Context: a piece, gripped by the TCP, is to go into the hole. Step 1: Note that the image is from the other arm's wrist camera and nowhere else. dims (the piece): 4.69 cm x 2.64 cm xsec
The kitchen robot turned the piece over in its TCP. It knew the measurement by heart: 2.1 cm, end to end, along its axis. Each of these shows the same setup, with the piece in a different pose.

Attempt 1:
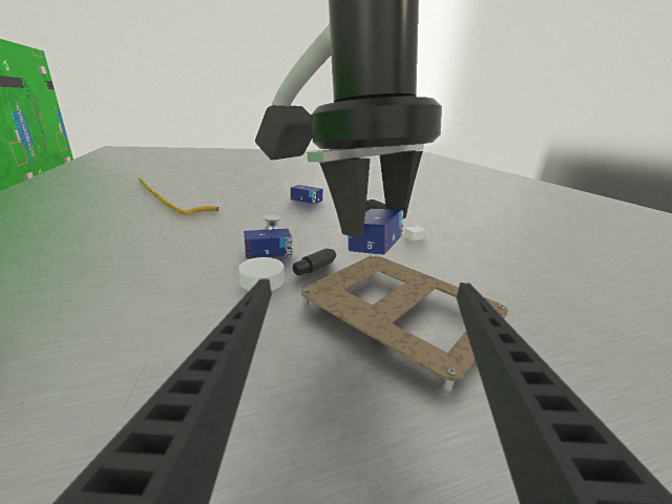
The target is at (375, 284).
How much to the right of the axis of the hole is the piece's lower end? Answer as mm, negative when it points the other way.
-2.9
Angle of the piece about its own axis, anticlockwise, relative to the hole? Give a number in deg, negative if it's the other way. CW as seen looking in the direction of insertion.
16

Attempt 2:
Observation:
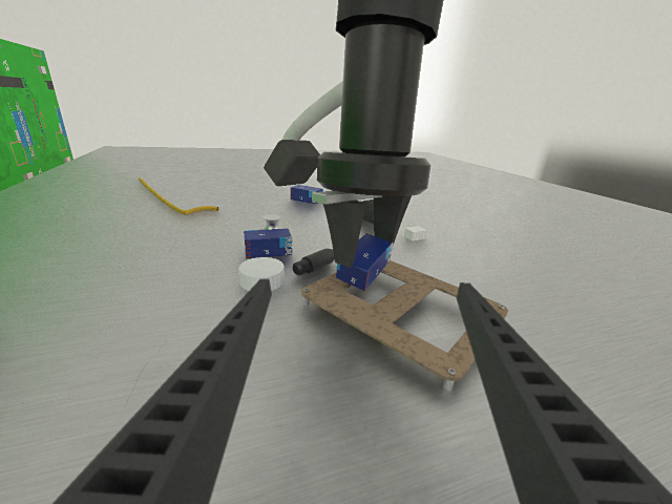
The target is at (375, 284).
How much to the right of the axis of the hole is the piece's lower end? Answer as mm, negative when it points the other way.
-11.4
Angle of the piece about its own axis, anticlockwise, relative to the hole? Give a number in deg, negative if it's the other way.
10

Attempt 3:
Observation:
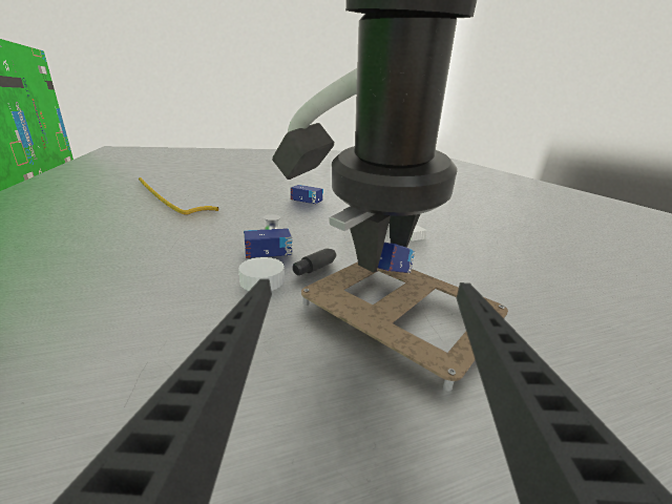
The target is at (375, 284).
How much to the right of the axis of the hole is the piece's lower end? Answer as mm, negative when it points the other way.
6.2
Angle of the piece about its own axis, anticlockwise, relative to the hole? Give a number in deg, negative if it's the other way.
5

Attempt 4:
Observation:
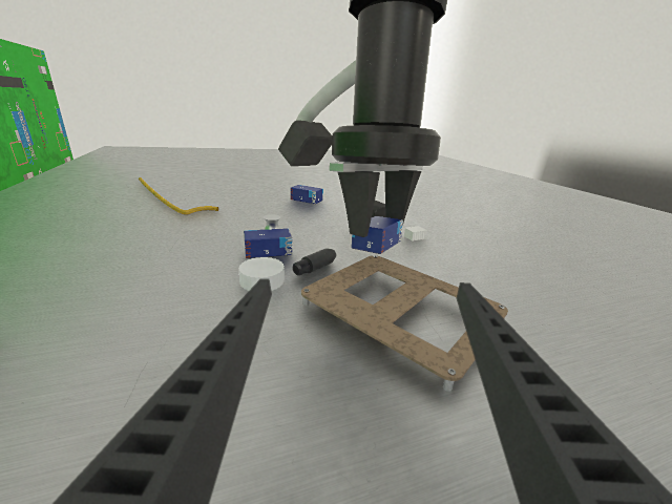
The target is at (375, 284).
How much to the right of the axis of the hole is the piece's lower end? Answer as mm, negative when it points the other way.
-3.1
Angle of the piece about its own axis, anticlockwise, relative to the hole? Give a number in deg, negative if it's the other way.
11

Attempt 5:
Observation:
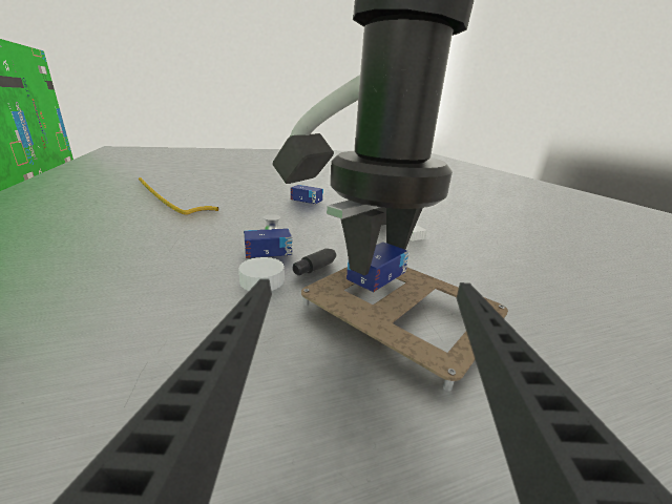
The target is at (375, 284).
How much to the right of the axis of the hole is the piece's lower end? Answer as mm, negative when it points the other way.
0.0
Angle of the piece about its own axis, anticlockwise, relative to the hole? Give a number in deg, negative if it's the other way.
0

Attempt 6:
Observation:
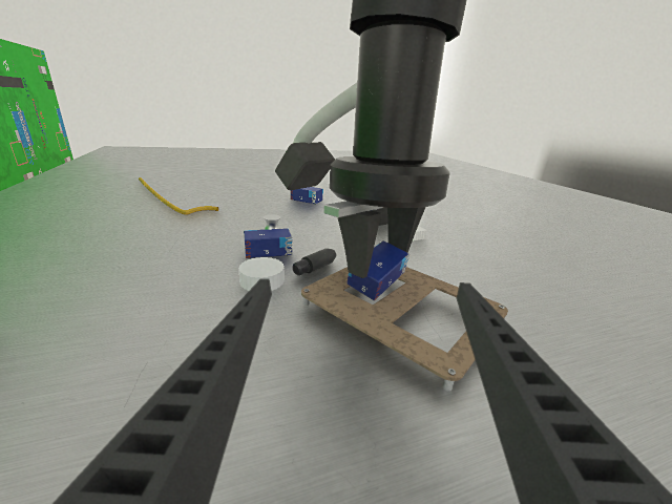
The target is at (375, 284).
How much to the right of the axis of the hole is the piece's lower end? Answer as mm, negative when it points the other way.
-0.1
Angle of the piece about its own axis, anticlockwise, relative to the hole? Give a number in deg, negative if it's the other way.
3

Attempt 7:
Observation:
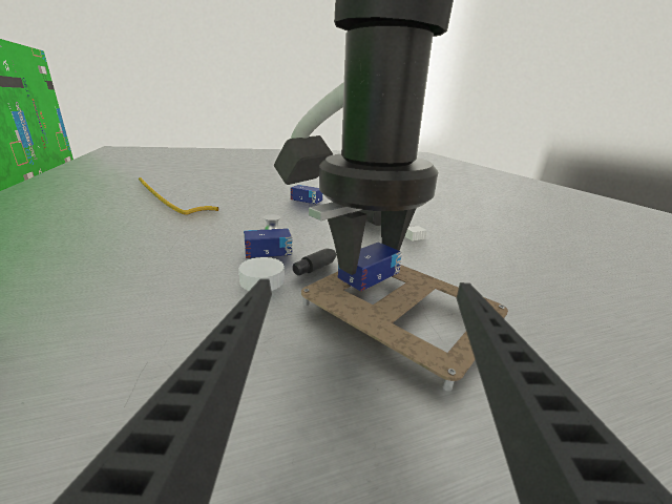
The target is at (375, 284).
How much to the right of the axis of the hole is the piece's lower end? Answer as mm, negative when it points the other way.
-6.4
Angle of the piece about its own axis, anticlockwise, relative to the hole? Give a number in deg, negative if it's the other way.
-7

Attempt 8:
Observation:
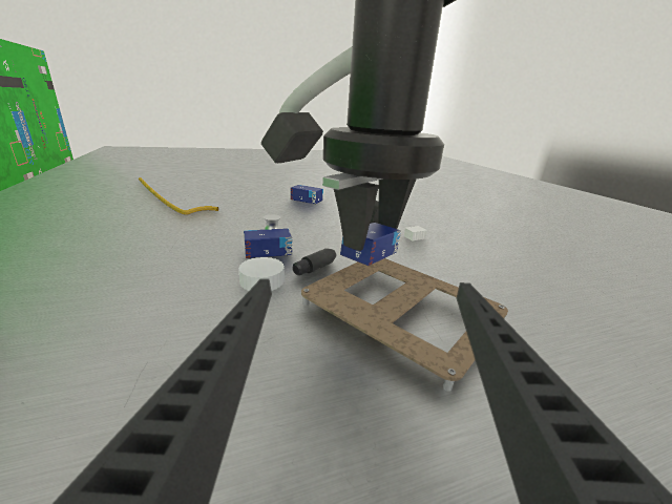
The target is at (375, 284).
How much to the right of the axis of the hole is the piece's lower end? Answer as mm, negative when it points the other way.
-8.2
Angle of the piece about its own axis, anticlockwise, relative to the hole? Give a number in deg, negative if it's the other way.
5
